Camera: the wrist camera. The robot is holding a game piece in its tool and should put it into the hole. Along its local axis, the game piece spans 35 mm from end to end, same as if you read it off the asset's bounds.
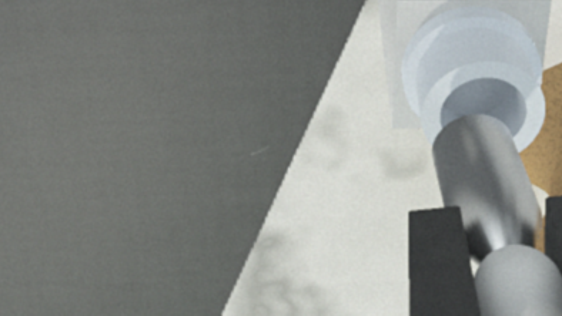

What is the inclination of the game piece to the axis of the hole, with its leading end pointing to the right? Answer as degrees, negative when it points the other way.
-2

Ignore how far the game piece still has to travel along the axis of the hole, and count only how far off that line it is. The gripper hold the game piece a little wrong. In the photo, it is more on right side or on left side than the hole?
Left side

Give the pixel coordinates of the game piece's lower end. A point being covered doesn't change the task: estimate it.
x=471, y=147

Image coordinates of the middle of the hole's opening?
x=483, y=114

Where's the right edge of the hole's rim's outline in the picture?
x=526, y=103

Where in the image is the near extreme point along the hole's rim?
x=474, y=79

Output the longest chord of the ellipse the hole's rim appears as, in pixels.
88

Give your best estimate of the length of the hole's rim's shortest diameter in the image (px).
71

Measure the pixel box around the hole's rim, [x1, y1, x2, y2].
[439, 77, 526, 150]

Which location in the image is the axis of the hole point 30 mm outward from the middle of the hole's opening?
x=524, y=256

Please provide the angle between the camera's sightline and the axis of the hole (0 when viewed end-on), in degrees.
37

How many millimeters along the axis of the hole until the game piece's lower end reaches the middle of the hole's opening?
6.8 mm

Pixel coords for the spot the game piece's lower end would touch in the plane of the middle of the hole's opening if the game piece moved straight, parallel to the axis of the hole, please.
x=465, y=120
